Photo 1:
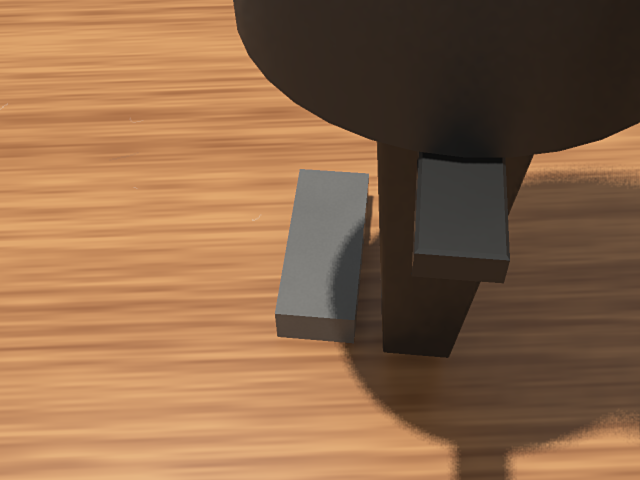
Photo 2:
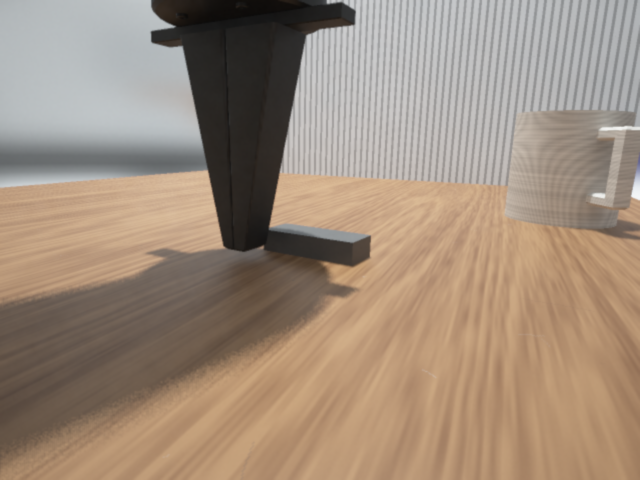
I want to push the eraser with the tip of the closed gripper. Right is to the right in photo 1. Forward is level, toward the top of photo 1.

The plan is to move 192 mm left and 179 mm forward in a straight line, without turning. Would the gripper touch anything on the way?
Yes
